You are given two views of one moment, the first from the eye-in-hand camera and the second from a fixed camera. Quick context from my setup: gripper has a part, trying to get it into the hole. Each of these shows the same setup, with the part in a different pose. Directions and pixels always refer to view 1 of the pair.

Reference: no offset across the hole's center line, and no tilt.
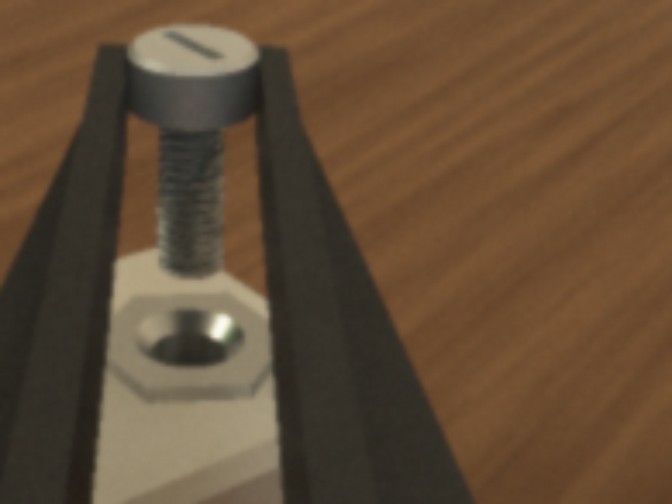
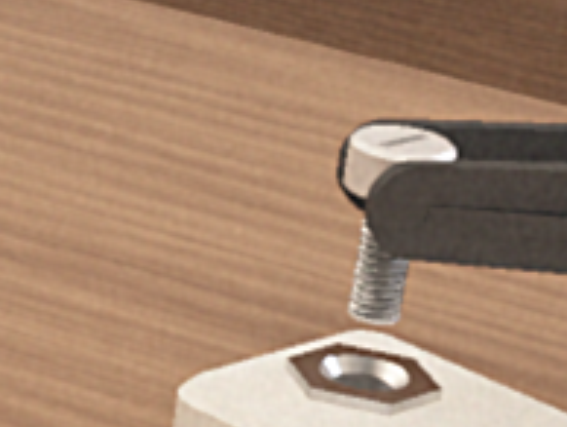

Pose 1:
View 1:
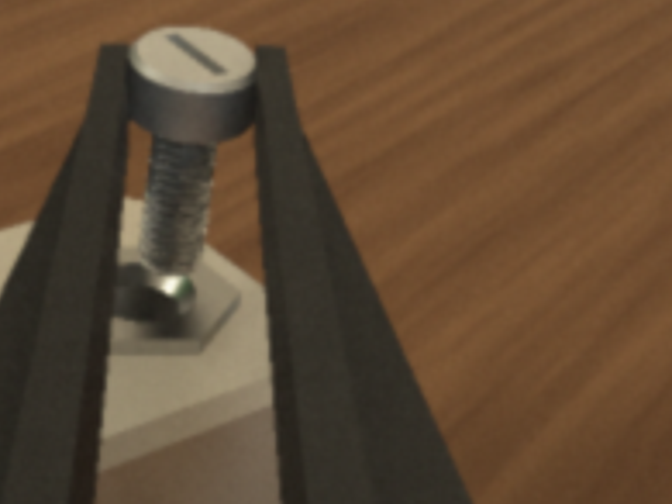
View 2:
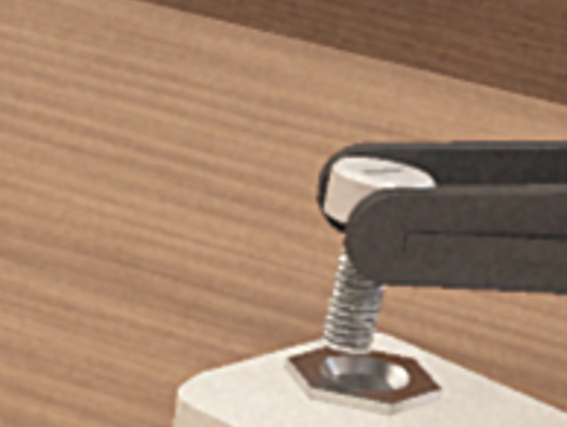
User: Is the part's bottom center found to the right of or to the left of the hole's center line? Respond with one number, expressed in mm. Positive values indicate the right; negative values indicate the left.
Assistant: 3.2

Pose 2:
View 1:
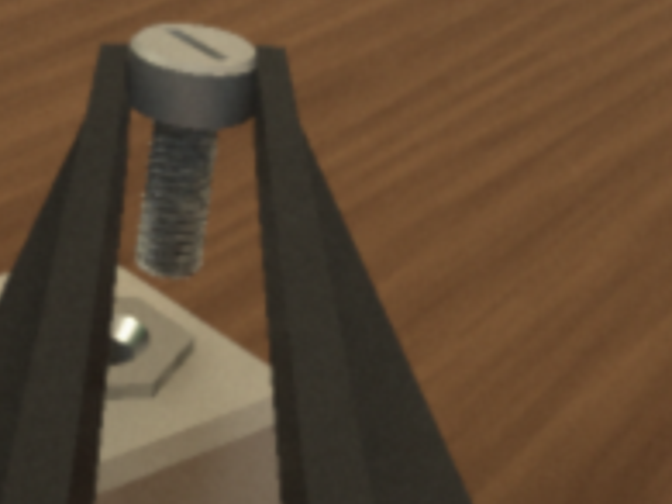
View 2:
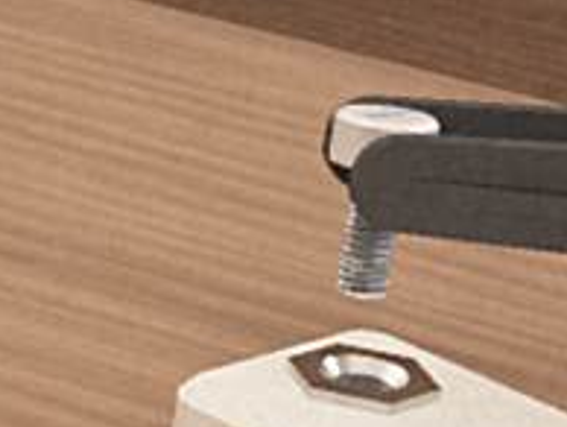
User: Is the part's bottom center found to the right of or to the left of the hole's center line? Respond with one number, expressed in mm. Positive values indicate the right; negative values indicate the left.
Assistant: 8.6
